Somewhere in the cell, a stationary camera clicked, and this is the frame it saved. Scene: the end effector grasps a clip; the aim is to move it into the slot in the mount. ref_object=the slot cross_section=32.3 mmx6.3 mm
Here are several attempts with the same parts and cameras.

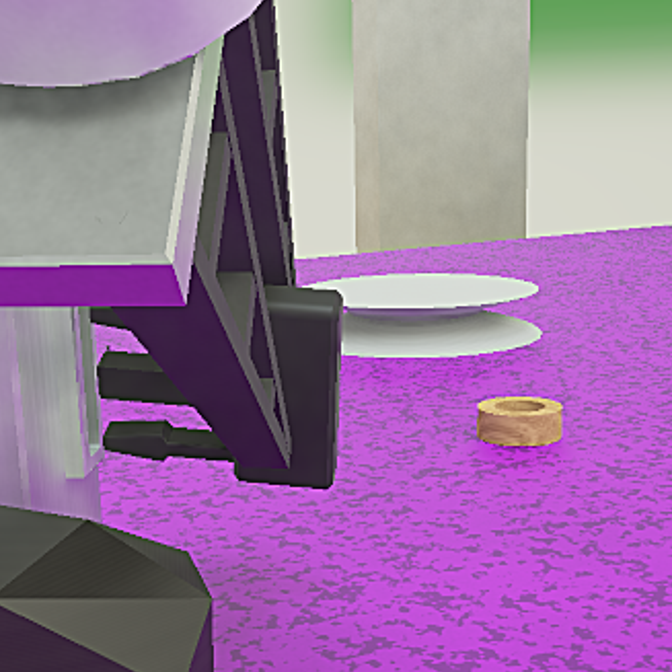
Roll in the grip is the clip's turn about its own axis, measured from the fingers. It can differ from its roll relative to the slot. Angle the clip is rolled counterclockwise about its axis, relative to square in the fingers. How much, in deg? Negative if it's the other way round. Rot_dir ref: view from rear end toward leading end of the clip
-25

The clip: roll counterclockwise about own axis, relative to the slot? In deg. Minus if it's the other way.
20

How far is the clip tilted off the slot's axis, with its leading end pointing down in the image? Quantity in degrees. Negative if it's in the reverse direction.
-5

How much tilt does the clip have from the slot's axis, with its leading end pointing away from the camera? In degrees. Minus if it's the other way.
-1
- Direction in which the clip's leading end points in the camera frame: [-0.99, -0.09, 0.12]

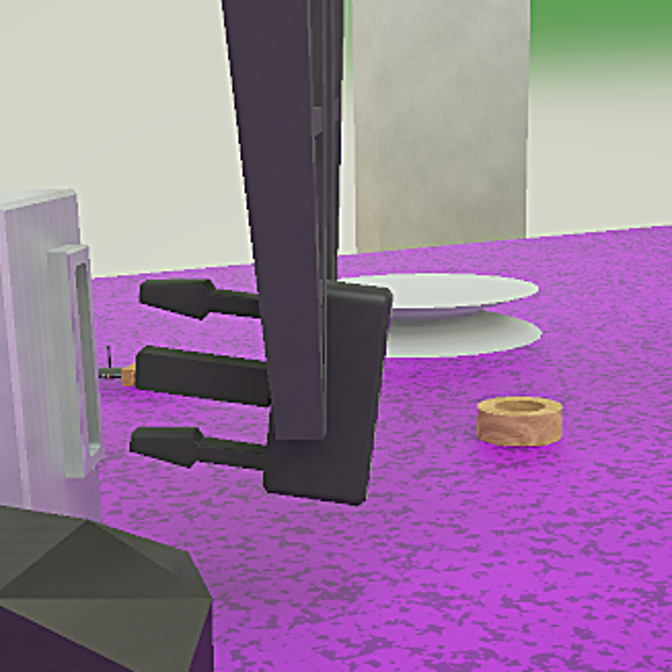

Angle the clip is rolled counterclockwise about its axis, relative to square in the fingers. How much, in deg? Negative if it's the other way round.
-1

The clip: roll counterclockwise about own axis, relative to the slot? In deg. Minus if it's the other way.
2

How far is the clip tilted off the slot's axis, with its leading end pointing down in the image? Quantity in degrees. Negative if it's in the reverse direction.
-8

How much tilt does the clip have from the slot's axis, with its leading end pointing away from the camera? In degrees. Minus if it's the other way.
-1
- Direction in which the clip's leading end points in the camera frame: [-0.98, -0.14, 0.11]

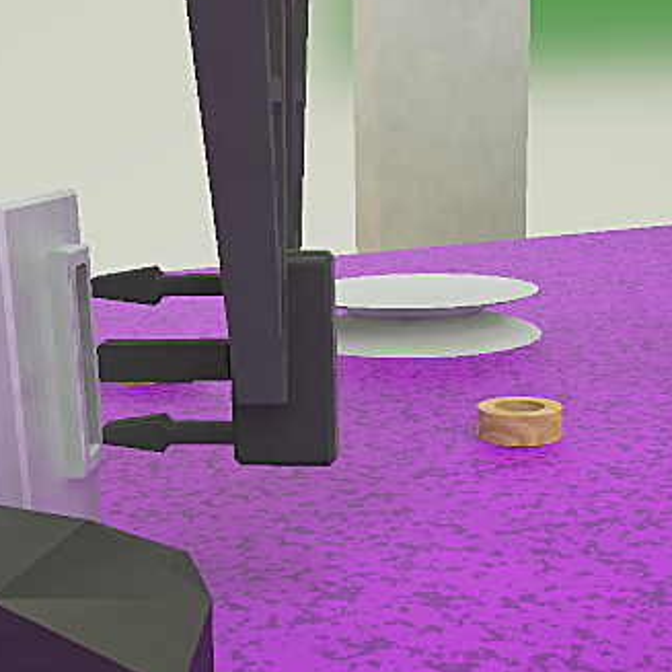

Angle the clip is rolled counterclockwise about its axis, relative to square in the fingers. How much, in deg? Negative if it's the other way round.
0

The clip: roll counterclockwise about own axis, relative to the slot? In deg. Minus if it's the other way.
0

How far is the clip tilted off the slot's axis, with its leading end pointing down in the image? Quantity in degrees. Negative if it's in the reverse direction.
0

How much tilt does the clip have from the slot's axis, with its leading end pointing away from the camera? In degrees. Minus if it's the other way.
0
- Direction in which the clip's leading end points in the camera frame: [-0.99, -0.01, 0.15]
